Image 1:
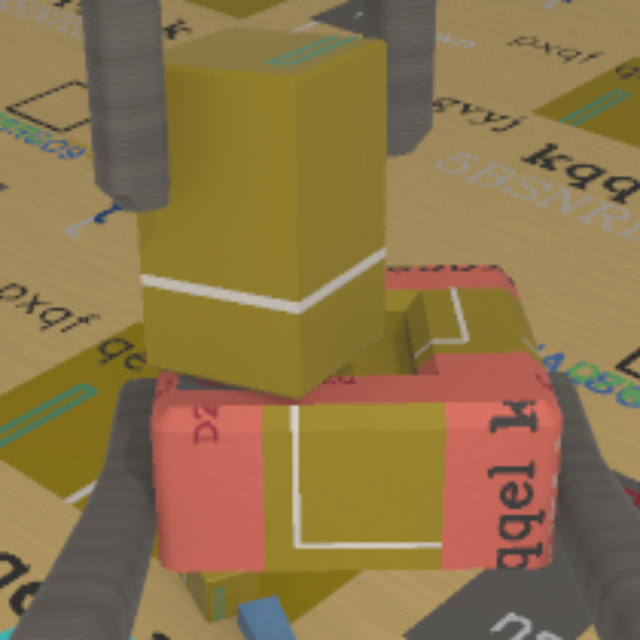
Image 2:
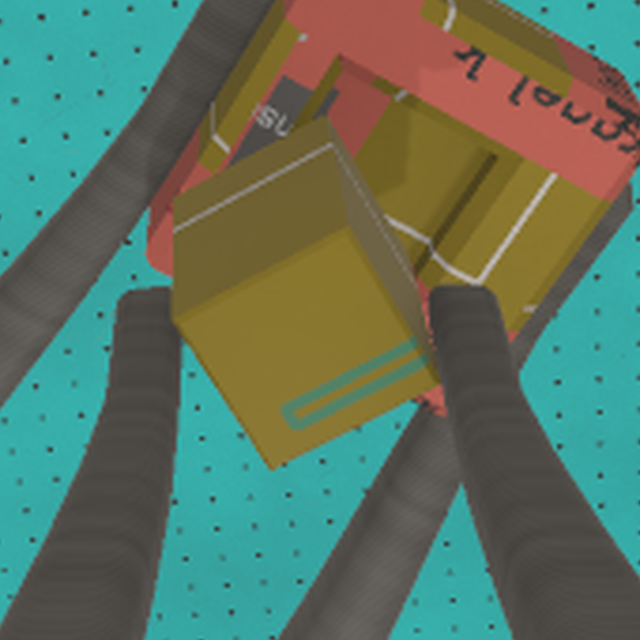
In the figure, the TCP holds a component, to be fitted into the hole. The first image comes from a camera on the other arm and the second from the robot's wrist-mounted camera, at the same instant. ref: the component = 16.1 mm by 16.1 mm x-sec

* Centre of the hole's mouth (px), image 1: (323, 331)
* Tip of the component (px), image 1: (267, 354)
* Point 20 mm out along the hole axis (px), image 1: (322, 127)
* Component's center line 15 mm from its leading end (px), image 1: (263, 198)
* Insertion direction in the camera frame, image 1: [0.04, 0.89, 0.46]
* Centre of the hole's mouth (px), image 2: (374, 195)
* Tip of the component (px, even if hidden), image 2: (291, 223)
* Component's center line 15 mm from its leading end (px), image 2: (300, 288)
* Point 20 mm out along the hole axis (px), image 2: (392, 287)
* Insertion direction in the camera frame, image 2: [0.01, -0.45, 0.89]
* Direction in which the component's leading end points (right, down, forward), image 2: [0.00, -0.43, 0.90]
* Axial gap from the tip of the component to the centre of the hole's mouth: 0.5 mm
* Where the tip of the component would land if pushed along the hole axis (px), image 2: (291, 221)
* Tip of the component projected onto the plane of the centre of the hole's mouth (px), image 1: (267, 358)
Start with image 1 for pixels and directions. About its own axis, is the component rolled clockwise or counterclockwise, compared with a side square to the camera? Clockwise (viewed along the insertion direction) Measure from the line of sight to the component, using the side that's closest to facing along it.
Clockwise
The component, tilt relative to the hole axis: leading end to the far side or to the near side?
Near side
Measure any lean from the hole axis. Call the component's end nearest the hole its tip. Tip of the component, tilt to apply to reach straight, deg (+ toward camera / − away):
-2°
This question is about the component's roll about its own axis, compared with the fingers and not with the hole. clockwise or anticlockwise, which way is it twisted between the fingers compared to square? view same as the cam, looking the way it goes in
anticlockwise
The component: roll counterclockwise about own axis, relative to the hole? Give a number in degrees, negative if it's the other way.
-30
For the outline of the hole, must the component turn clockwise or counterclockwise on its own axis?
Counterclockwise
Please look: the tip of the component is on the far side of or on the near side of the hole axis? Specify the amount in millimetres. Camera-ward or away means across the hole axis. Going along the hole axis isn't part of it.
6.1 mm to the near side
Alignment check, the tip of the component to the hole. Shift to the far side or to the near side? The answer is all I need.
Far side
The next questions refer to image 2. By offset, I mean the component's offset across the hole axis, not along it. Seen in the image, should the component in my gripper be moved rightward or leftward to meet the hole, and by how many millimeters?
Rightward, 8.0 mm
